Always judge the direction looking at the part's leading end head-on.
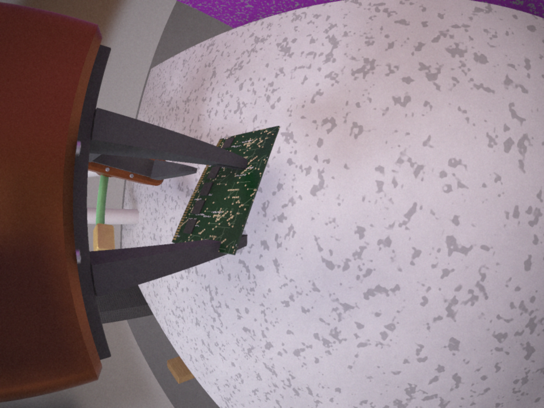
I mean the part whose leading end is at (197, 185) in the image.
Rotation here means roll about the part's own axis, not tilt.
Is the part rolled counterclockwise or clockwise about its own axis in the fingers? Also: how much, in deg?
30 degrees counterclockwise
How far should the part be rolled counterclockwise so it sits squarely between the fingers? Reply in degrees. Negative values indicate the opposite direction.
-30
